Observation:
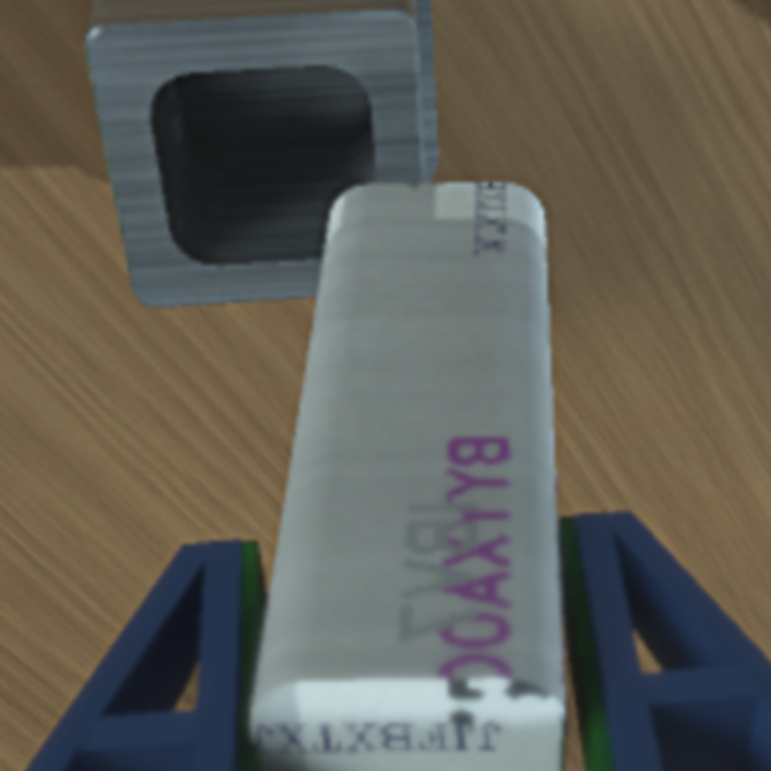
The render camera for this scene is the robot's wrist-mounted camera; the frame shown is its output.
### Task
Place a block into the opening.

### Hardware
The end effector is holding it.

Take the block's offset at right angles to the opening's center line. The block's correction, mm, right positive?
-13.9 mm
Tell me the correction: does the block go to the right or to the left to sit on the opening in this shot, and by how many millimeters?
To the left, 13.9 millimeters
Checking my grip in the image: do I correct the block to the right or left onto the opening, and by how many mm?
Left, 13.9 mm
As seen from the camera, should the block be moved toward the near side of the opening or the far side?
near
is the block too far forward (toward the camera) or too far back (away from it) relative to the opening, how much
too far back, 4.0 mm
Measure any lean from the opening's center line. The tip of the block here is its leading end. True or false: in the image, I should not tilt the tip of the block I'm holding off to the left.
False
